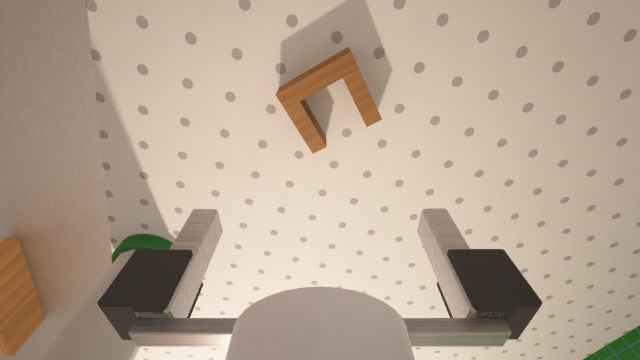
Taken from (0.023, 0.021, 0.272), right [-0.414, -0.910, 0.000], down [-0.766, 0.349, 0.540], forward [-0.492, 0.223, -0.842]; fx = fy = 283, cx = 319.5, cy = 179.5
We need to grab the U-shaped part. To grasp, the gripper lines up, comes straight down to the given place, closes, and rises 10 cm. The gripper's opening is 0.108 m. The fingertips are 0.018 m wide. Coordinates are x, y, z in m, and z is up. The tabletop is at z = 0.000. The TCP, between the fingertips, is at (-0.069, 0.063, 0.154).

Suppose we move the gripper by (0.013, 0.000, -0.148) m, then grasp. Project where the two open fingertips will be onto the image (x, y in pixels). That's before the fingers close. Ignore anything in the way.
(257, 109) and (370, 109)

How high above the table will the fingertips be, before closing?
0.007 m

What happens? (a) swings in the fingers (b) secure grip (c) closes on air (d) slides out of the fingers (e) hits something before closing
e

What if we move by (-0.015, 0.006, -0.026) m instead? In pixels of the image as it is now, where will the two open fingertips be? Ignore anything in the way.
(239, 212) and (404, 212)

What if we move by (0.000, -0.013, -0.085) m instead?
(266, 143) and (403, 143)

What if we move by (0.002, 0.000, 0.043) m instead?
(188, 284) and (447, 284)

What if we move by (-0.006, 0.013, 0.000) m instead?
(208, 235) and (398, 235)

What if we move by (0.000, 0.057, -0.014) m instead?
(152, 234) and (323, 234)

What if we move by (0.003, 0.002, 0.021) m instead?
(202, 247) and (427, 247)

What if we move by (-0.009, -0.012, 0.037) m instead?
(232, 281) and (476, 281)

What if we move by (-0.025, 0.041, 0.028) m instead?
(170, 310) and (370, 310)
